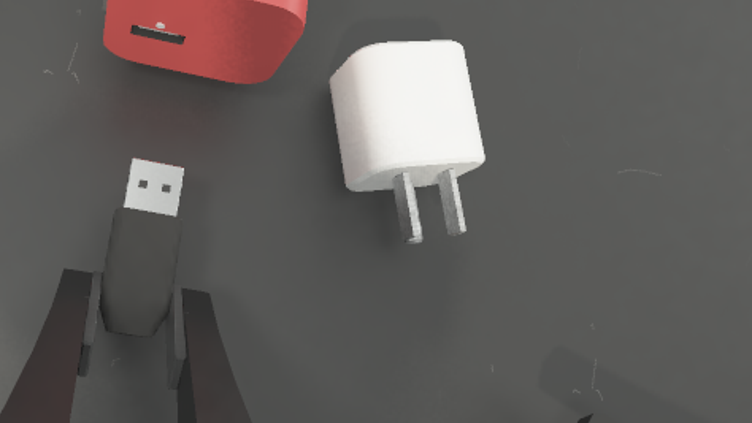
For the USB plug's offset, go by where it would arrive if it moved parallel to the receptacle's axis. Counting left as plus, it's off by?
-5.0 mm
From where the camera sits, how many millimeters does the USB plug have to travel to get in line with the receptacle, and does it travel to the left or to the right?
5.0 mm, to the left
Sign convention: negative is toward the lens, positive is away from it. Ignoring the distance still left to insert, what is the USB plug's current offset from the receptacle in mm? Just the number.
4.2
